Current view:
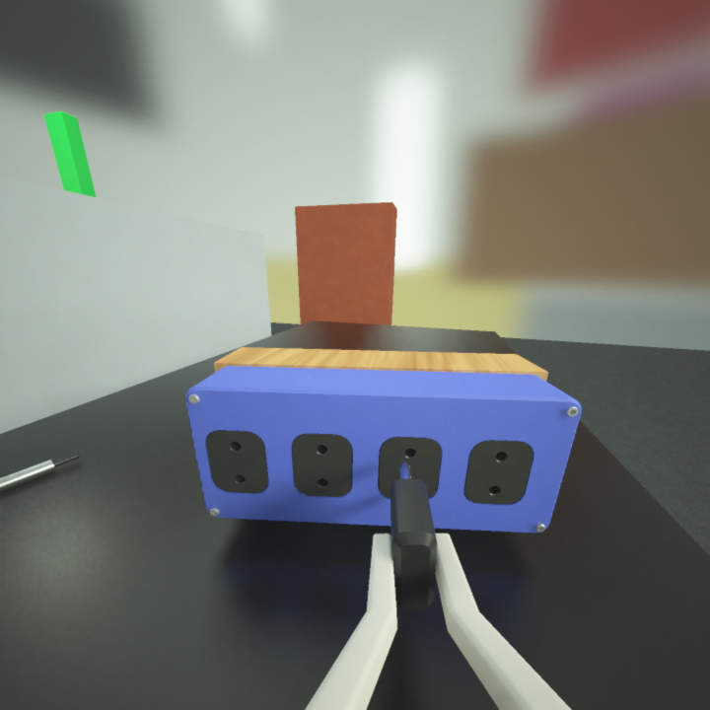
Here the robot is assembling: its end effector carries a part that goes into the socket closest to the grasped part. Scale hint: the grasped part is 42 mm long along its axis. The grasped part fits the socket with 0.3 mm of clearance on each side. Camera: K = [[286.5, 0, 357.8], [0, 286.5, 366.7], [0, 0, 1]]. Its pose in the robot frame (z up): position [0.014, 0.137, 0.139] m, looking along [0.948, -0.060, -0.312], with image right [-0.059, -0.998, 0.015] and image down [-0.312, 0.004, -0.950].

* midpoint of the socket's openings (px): [409, 470]
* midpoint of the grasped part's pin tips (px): [404, 482]
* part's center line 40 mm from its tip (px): [414, 572]
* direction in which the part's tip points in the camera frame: [0.07, -0.37, 0.93]
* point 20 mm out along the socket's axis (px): [415, 502]
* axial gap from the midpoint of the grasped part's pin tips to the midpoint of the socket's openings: 6.3 mm
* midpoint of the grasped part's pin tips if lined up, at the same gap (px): [410, 479]
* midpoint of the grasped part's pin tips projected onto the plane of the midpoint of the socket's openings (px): [403, 473]

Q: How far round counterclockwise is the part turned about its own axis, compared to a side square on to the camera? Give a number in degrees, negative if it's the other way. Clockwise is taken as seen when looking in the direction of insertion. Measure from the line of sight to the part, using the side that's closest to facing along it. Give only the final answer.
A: -5

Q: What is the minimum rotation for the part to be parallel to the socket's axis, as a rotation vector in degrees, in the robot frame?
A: [0, 4, 1]

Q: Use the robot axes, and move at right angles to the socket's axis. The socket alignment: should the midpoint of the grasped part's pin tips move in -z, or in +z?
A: +z

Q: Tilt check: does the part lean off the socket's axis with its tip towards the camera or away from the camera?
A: towards

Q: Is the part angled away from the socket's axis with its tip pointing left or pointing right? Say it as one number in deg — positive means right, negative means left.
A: 2

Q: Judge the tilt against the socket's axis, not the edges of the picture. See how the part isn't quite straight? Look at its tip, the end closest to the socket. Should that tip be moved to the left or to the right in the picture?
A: Left

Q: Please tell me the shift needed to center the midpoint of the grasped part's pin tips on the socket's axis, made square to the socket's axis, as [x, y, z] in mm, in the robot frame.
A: [-0.3, -2.8, 1.6]

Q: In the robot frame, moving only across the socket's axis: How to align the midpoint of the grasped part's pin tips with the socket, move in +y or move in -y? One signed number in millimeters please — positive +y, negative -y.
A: -2.8

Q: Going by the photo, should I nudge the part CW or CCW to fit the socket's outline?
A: Nudge it 4° CW.

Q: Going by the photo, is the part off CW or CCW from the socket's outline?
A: It's off 4° CCW.

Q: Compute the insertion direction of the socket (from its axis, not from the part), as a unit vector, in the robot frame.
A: [0.99, -0.10, 0.00]
